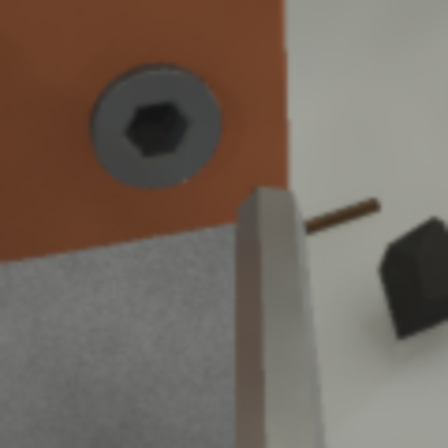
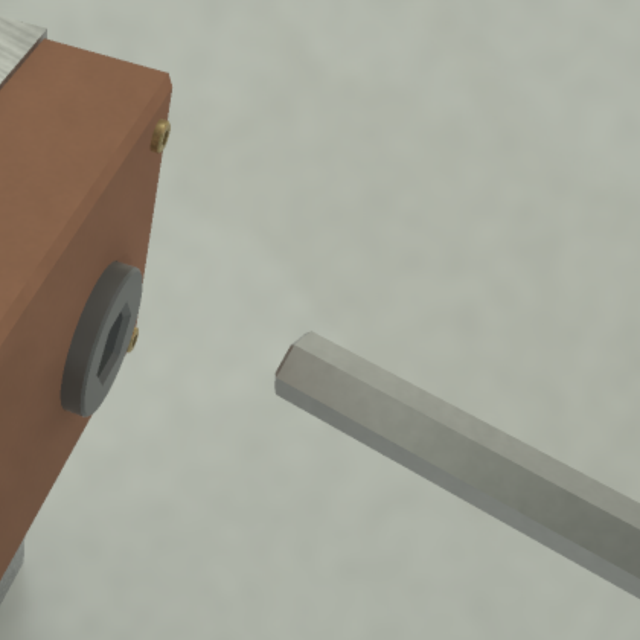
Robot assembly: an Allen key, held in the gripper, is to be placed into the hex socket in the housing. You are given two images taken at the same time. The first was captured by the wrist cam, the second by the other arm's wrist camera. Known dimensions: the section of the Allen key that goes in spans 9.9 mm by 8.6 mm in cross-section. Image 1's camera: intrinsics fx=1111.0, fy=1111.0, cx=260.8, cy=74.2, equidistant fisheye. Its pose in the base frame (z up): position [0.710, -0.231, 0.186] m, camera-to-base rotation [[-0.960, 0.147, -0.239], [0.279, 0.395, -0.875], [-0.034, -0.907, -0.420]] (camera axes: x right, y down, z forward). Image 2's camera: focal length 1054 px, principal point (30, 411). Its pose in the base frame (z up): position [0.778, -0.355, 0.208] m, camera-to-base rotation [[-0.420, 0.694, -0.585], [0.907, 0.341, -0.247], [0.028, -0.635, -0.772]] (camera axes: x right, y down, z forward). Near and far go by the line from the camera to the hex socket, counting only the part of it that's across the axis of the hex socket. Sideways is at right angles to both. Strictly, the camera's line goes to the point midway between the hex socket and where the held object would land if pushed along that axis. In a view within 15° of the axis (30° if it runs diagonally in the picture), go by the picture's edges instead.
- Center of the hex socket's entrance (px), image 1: (158, 132)
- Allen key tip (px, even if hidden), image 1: (270, 212)
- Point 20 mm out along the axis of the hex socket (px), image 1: (186, 194)
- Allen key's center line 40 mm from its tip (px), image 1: (278, 388)
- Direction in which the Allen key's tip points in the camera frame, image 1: [-0.02, -0.39, 0.92]
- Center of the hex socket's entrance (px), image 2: (114, 344)
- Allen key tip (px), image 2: (289, 360)
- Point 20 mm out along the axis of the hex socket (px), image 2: (259, 395)
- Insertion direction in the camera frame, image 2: [-0.91, -0.34, 0.25]
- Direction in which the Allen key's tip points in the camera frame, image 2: [-0.77, -0.49, 0.42]
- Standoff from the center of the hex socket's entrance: 22 mm
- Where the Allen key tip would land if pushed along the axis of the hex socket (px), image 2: (142, 310)
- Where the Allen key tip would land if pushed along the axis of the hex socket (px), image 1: (231, 144)
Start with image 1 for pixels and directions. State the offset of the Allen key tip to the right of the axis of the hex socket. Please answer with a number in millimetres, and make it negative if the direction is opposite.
9
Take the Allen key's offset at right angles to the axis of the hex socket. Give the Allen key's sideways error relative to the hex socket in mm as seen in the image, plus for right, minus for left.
+9 mm
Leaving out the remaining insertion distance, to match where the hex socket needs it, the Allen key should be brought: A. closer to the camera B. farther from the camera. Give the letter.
A
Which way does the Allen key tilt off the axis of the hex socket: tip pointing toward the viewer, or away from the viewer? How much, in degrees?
Away, 7.1 degrees
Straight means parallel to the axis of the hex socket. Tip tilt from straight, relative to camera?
7.1° away from the camera.
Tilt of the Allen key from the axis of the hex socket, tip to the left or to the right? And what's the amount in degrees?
Right, 13.6 degrees
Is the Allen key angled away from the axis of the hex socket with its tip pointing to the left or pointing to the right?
Right
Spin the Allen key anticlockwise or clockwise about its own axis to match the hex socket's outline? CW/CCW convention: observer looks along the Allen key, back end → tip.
Anticlockwise
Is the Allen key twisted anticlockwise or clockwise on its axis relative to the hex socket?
Clockwise
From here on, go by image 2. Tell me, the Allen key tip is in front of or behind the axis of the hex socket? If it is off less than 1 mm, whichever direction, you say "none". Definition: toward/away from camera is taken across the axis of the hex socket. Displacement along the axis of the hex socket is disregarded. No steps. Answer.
Behind
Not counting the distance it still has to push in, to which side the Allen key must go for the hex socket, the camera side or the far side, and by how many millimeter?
To the camera side, 11 mm.
